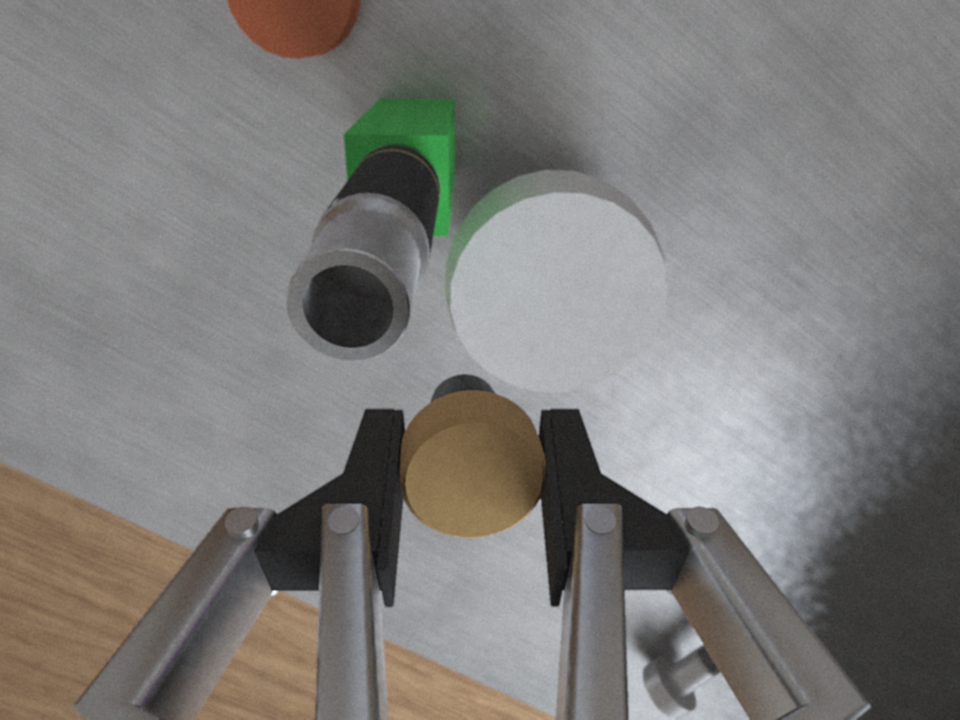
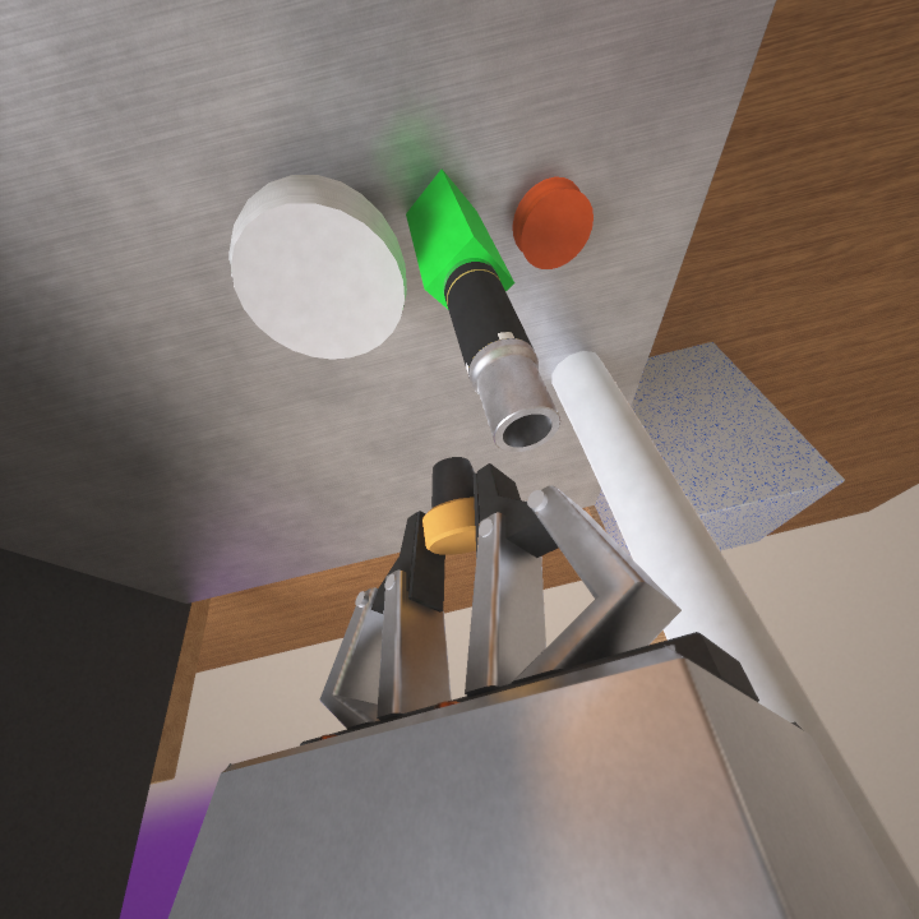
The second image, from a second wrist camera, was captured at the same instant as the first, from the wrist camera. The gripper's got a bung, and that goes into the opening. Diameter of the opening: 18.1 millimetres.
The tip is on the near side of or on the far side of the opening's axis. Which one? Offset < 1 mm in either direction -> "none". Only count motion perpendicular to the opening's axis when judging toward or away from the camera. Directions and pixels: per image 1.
far side

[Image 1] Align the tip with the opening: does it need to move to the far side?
no

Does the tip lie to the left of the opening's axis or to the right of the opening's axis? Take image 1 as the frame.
right

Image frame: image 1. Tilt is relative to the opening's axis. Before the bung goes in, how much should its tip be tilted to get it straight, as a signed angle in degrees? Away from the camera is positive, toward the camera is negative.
-5°

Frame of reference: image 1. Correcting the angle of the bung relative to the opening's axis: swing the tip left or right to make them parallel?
right

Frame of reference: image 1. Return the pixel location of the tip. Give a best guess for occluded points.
(463, 403)

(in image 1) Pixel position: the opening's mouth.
(348, 307)

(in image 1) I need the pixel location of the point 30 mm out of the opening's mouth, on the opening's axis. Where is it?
(316, 384)

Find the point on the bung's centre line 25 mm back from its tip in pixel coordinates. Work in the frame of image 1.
(473, 475)

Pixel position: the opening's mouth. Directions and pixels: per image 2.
(527, 431)

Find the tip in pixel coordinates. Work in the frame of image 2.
(451, 466)

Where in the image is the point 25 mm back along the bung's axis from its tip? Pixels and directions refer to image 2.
(465, 537)

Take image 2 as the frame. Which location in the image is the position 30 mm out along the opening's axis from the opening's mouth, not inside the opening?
(556, 505)

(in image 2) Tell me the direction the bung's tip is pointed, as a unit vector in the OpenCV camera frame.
[-0.18, -0.85, 0.49]

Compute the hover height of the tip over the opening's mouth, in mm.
8 mm

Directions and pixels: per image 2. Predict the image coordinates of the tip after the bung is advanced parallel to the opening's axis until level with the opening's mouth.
(447, 449)

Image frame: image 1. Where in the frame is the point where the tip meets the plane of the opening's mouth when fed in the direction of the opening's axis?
(464, 383)
